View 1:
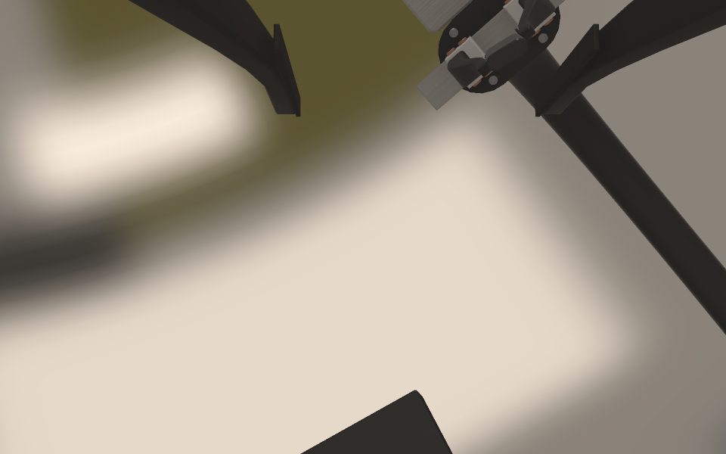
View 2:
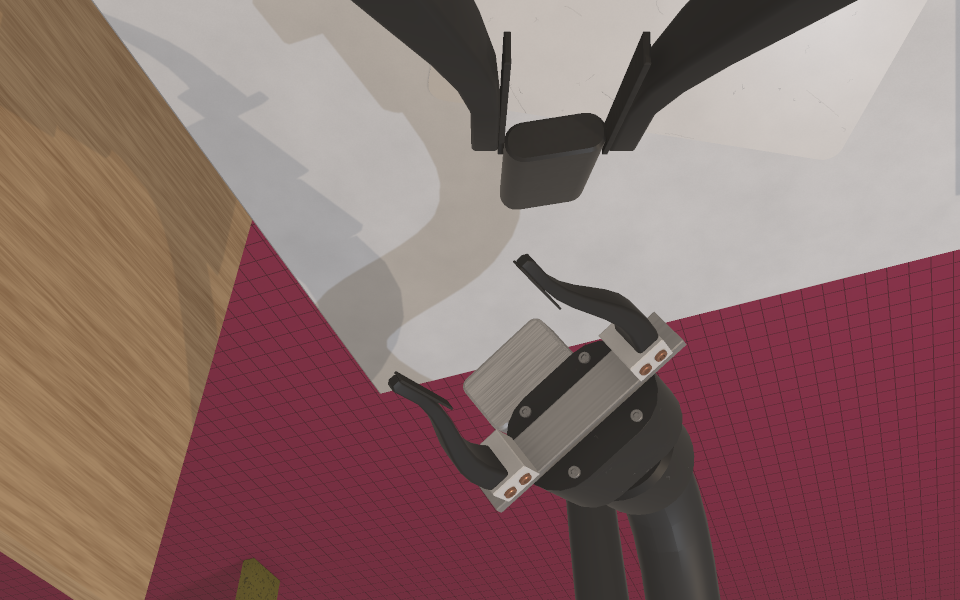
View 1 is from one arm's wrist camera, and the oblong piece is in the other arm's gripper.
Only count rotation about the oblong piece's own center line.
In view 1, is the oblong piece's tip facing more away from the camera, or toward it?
toward
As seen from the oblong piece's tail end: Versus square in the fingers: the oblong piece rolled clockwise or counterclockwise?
counterclockwise
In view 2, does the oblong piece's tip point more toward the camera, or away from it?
away
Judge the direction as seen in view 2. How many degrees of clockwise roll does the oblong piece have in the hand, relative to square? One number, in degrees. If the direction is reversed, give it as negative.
-9
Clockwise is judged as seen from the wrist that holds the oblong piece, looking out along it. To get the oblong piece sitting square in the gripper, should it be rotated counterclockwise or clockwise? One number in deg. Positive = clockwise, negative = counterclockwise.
9
